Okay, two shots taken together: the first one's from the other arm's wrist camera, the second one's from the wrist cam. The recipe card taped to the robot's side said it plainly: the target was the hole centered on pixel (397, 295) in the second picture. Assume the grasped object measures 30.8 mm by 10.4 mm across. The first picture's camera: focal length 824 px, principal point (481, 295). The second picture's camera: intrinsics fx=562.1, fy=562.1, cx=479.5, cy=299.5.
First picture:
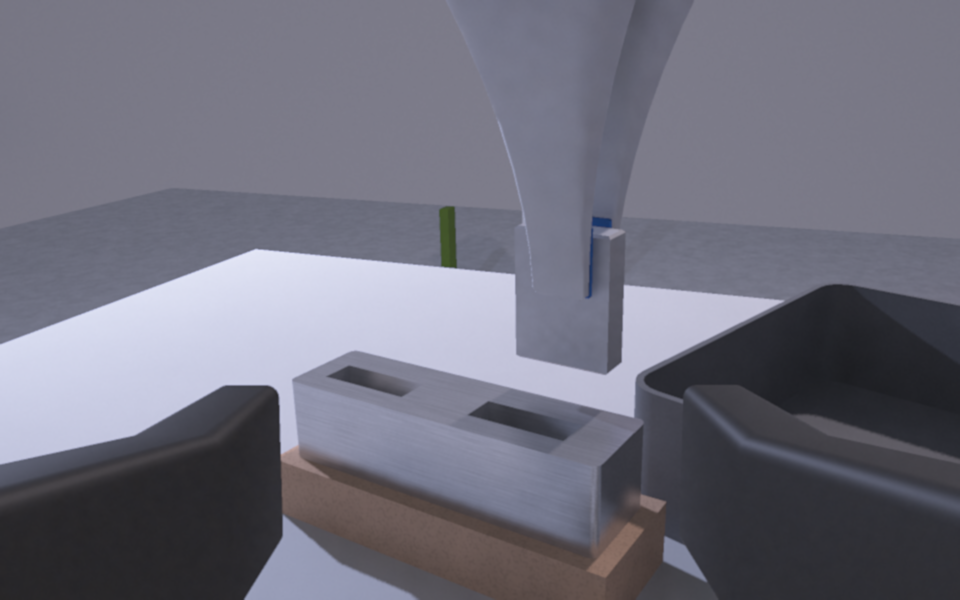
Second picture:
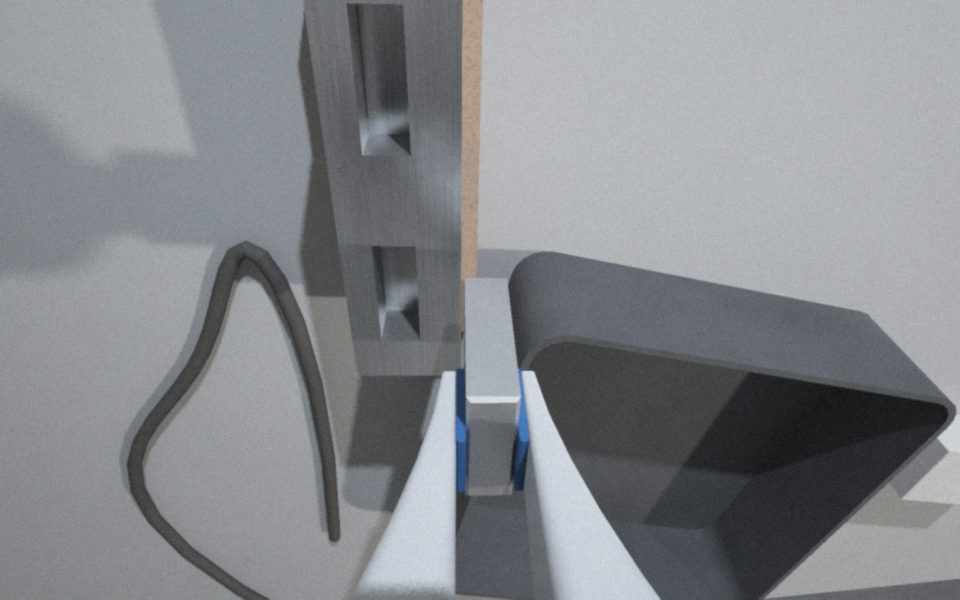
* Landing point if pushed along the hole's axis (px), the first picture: (567, 392)
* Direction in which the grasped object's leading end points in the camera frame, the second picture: [-0.03, -0.59, 0.81]
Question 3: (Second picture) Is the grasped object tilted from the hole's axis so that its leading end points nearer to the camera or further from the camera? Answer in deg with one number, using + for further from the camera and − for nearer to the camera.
0.0
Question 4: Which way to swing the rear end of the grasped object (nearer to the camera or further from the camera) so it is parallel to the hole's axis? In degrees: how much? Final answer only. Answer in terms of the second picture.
0.0°
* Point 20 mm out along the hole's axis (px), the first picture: (523, 355)
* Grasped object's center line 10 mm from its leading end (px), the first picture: (568, 330)
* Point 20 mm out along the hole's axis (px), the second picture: (390, 343)
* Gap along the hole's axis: 10.4 mm
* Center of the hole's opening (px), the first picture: (523, 419)
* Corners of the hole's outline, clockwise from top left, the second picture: (371, 246), (415, 246), (420, 339), (381, 339)
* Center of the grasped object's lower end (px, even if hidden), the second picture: (484, 324)
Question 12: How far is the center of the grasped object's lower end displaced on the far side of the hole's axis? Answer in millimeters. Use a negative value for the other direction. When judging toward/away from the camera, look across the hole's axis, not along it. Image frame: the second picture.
+0.6
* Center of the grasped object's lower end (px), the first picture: (568, 360)
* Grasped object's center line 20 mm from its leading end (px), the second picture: (486, 377)
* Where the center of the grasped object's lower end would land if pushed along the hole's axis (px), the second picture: (482, 301)
